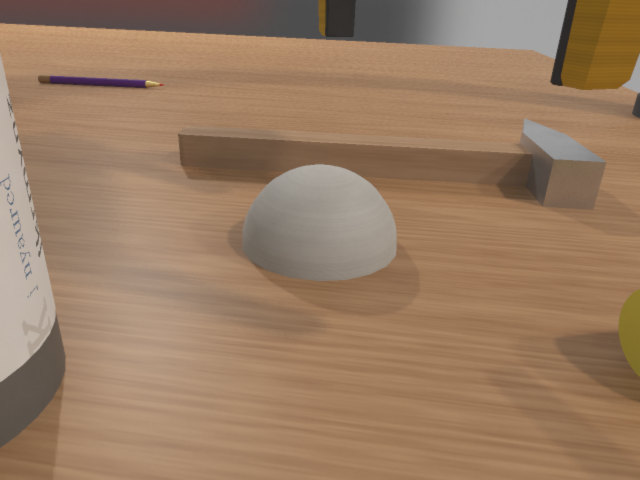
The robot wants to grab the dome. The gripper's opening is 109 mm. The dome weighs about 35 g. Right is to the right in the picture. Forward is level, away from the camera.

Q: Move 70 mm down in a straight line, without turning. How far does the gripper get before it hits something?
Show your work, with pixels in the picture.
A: Path of the gripper's tip: (419, 53) to (395, 271)
Height above the table: 74 mm to 4 mm
After 52 mm, a finger hits the dome at (322, 172).
Answer: About 52 mm
